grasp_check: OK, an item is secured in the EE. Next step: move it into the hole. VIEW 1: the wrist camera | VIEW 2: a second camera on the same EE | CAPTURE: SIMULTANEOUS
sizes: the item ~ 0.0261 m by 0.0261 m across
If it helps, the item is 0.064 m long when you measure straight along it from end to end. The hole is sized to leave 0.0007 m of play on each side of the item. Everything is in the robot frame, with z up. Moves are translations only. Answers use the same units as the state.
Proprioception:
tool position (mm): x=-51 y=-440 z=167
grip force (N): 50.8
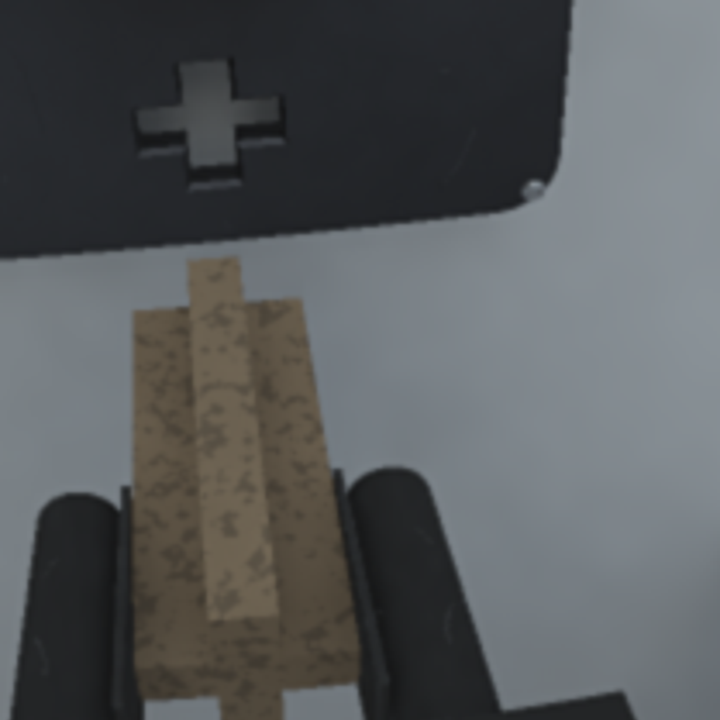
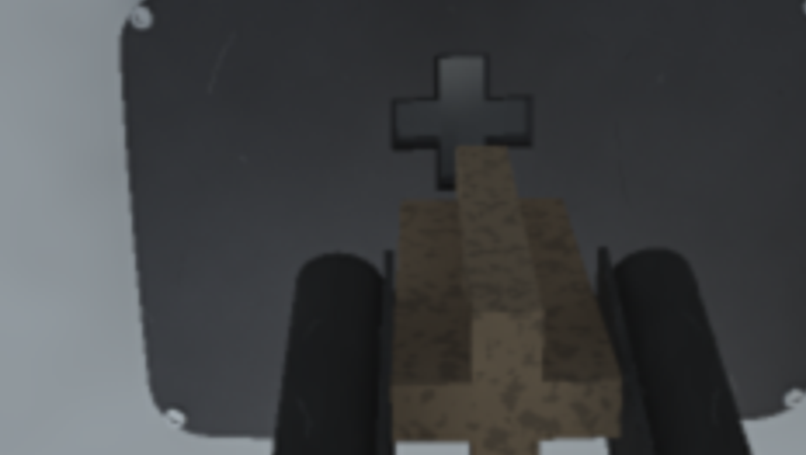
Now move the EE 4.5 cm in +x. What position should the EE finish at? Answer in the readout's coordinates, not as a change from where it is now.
x=-6 y=-440 z=167
